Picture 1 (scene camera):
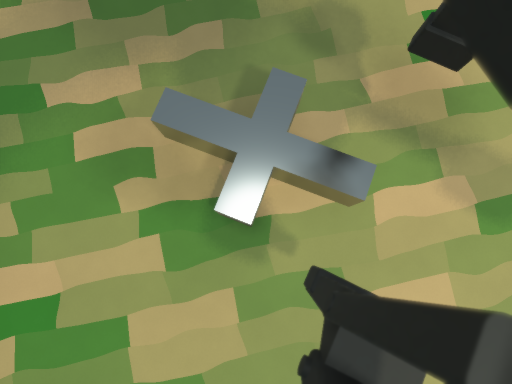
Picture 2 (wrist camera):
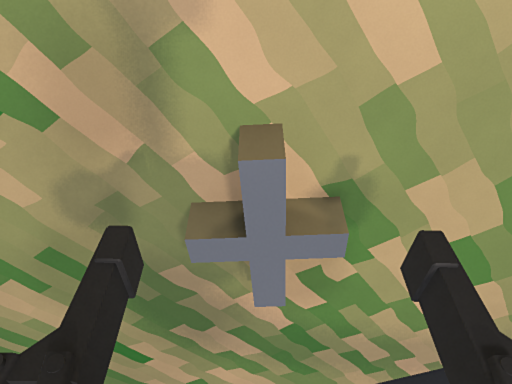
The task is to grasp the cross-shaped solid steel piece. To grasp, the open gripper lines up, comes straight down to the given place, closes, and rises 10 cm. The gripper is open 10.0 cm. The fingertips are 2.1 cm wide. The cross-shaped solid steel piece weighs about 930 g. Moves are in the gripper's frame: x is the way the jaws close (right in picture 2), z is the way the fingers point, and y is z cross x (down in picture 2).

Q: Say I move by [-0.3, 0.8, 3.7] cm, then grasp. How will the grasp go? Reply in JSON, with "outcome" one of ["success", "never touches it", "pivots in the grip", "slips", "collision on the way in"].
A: {"outcome": "never touches it"}
